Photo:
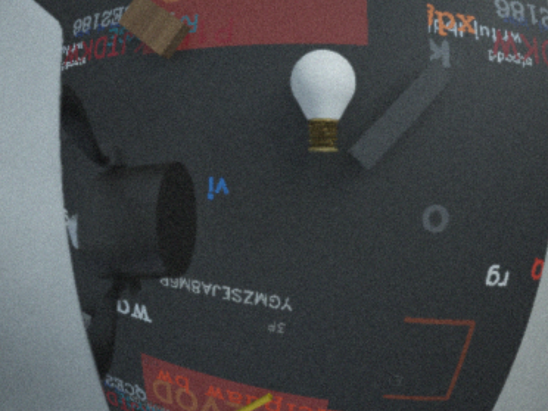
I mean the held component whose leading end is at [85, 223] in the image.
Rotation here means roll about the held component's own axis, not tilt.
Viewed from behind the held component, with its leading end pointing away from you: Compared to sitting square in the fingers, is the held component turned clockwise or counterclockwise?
Counterclockwise
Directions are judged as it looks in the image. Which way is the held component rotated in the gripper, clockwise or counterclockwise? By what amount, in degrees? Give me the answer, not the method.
Counterclockwise, 17 degrees
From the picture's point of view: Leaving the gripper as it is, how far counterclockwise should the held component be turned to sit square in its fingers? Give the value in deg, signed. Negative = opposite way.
-17
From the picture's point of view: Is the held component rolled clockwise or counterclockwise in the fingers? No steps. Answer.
Counterclockwise
